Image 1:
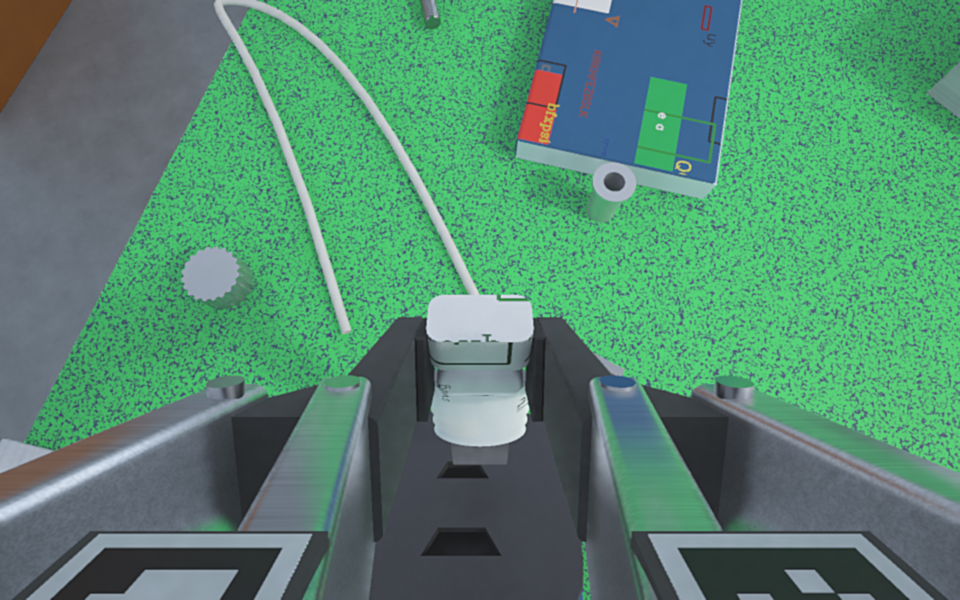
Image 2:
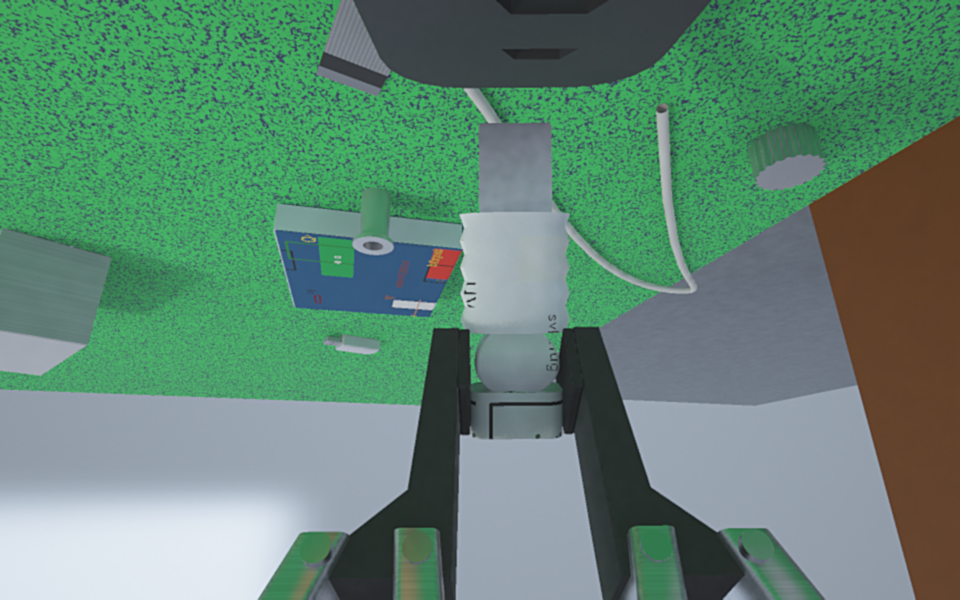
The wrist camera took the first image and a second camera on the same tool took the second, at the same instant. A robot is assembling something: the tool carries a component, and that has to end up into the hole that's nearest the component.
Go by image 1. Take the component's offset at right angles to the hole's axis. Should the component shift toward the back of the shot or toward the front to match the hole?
Toward the back

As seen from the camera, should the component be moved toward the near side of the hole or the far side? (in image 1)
far

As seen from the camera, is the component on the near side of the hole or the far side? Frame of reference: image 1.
near

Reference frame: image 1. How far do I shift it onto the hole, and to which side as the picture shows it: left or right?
5.6 mm to the left
